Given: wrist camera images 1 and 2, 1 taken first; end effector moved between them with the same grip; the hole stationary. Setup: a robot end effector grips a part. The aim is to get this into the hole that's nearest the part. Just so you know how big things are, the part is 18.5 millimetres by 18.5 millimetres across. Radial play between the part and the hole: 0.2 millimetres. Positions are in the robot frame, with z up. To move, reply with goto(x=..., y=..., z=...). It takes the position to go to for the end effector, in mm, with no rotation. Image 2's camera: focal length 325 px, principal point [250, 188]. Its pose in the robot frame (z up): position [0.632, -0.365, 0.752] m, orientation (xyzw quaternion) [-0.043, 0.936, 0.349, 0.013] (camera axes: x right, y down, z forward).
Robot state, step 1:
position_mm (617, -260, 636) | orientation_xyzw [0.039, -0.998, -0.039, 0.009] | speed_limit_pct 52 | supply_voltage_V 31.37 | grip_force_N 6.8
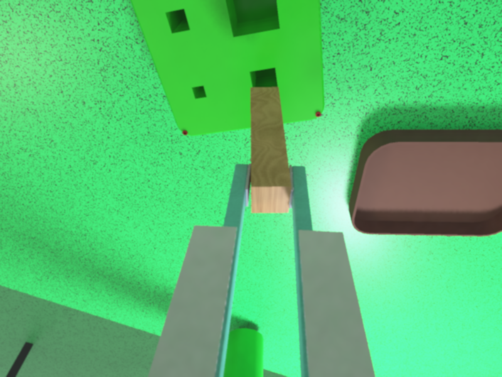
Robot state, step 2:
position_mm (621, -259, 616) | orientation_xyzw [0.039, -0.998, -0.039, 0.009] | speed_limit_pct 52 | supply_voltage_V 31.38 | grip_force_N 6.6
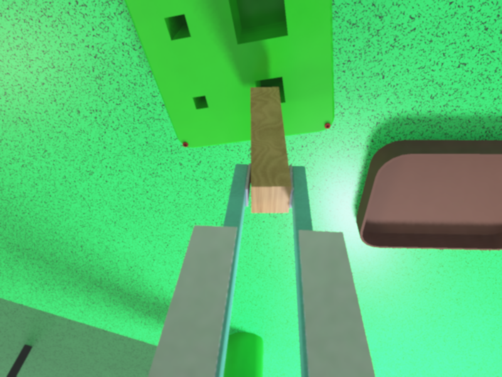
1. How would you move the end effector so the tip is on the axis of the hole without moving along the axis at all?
goto(x=617, y=-260, z=616)

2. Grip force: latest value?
6.6 N

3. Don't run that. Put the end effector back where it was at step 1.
goto(x=617, y=-260, z=636)
